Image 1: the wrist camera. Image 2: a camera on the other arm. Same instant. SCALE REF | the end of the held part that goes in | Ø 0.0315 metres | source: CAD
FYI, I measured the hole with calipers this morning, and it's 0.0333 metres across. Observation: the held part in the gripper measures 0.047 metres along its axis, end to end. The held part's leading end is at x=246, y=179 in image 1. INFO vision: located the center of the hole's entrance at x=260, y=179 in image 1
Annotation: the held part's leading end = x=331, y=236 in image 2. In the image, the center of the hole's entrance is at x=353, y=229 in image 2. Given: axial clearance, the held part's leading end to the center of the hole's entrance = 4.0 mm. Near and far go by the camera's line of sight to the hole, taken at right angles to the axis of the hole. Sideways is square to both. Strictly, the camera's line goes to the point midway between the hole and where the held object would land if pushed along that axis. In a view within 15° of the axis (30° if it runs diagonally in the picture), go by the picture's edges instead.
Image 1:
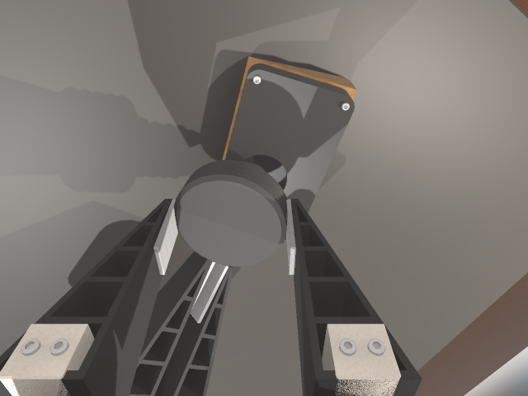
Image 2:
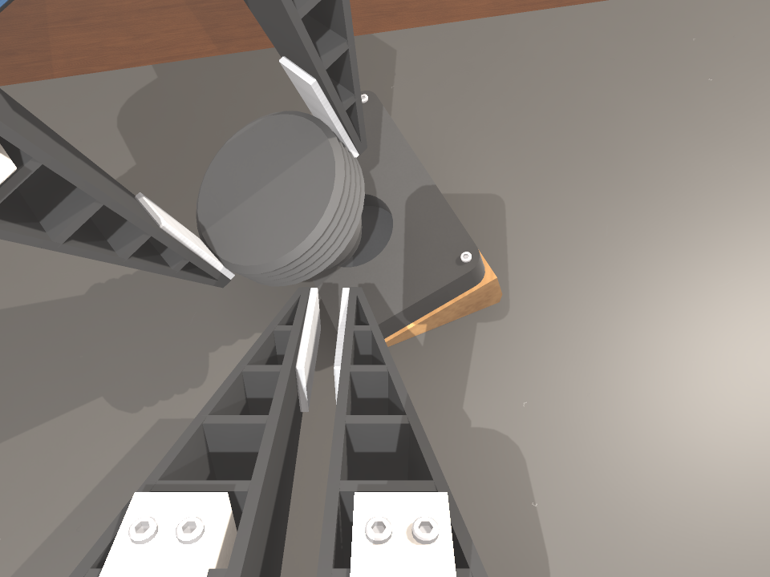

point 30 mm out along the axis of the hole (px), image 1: x=259, y=206
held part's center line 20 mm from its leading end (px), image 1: x=239, y=197
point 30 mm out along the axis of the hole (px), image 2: x=324, y=190
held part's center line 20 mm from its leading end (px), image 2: x=305, y=218
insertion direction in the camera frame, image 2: [0.29, 0.38, 0.88]
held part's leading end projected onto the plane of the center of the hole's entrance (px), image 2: x=335, y=241
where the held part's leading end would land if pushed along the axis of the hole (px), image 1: x=246, y=176
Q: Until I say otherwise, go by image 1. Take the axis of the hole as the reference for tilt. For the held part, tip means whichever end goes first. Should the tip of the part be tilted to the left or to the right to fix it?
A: The tip should be tilted to the left.
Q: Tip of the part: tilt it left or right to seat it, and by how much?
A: Left by 9°
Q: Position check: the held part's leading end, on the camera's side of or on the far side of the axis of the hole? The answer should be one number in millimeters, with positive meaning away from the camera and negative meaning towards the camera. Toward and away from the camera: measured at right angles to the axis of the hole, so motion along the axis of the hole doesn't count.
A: -1.5
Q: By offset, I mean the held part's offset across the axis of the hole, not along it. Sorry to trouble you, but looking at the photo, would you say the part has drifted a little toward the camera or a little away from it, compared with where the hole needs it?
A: toward
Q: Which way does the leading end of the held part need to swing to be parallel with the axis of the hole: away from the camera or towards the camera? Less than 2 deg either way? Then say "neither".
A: neither
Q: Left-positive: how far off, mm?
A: 8.5 mm
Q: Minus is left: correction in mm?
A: 8.5 mm
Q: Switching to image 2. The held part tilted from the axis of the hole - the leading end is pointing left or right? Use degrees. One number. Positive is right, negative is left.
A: +9
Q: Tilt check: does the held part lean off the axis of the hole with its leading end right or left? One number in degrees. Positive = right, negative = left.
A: +9
